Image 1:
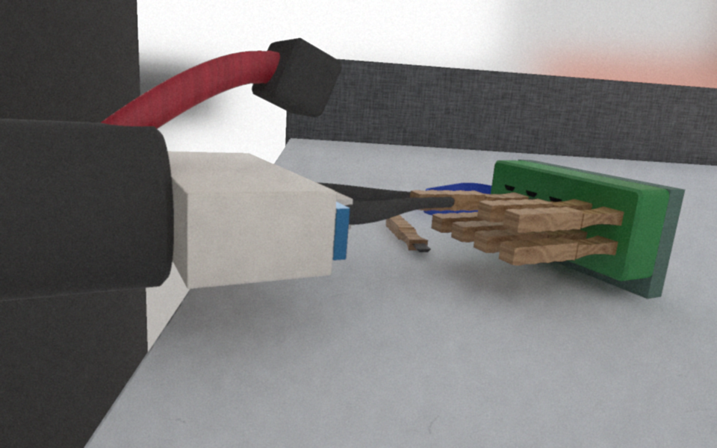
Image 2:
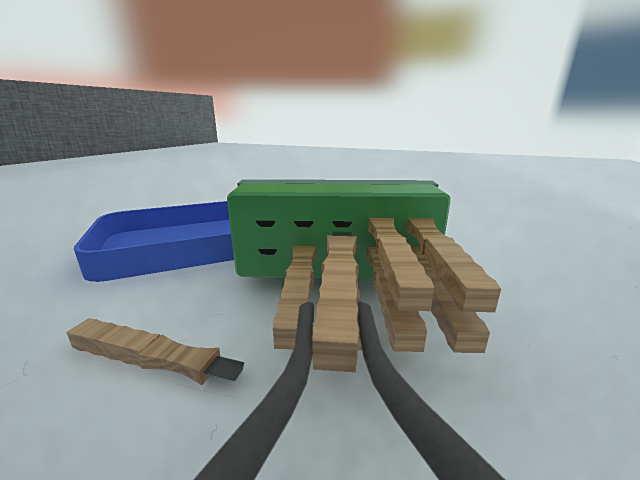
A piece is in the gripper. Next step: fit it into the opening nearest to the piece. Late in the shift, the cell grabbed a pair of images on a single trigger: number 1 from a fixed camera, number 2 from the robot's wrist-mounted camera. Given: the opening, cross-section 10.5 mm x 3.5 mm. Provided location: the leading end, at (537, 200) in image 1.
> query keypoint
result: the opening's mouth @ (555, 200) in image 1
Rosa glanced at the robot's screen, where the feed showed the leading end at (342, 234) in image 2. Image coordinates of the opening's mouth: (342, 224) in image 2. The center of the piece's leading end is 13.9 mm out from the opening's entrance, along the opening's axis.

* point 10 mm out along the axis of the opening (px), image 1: (542, 200)
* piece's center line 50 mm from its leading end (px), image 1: (465, 200)
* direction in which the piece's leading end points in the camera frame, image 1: [0.92, -0.02, 0.39]
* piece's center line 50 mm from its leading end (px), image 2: (339, 286)
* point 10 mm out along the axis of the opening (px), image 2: (342, 231)
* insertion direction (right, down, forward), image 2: [0.03, -0.38, 0.93]
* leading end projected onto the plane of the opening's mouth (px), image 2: (341, 224)
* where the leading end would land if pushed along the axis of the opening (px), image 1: (554, 200)
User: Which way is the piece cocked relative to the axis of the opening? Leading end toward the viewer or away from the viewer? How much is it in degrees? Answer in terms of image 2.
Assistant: away, 1.3°
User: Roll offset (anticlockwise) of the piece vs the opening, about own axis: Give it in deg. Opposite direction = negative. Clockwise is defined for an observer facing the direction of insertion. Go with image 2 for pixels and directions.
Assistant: 0.0
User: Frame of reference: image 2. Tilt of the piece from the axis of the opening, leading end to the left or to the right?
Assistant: right
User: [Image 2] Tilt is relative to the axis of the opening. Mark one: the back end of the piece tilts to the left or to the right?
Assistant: left
